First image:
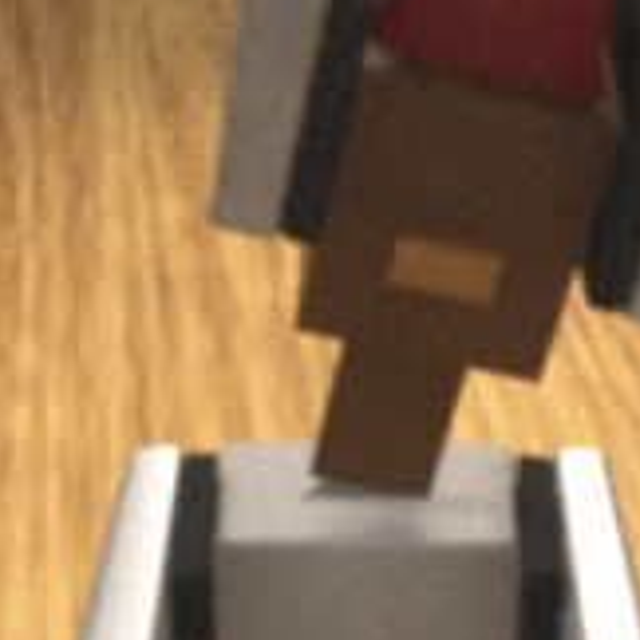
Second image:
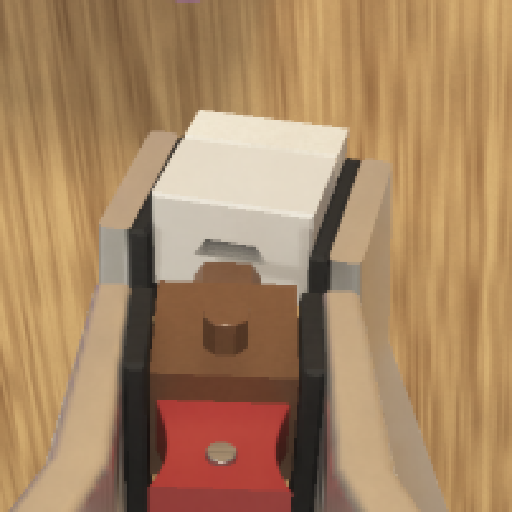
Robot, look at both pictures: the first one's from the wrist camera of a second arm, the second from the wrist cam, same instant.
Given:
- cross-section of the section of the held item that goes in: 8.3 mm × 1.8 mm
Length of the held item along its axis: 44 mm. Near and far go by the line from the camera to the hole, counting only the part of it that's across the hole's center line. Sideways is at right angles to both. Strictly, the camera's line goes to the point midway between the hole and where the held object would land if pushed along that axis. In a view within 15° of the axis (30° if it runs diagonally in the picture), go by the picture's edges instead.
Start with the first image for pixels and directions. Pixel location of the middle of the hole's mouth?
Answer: [367, 490]

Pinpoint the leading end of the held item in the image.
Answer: [368, 482]

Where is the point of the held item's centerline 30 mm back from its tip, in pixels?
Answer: [484, 60]

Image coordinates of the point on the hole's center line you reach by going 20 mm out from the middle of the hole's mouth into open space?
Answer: [369, 216]

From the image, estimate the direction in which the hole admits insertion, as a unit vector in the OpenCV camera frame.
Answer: [-0.01, 0.80, 0.60]

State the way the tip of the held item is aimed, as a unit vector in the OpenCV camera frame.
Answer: [-0.24, 0.77, 0.59]

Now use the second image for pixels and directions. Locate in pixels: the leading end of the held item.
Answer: [227, 268]

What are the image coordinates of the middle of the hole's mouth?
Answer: [230, 251]

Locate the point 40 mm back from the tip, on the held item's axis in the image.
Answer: [220, 486]

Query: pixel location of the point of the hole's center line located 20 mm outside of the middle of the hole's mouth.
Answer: [187, 343]

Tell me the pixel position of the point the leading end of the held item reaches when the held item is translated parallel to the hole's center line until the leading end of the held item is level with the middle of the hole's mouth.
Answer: [230, 262]

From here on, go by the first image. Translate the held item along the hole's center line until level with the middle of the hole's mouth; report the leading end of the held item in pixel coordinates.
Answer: [368, 502]

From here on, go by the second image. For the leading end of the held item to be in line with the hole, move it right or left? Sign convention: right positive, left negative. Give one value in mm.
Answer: -0.6

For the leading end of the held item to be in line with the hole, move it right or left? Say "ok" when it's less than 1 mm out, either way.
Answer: ok

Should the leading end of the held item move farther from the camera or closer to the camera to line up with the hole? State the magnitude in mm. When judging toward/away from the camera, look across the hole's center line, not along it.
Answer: closer, 1.4 mm

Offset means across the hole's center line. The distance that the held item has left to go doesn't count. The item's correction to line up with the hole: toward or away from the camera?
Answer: Toward
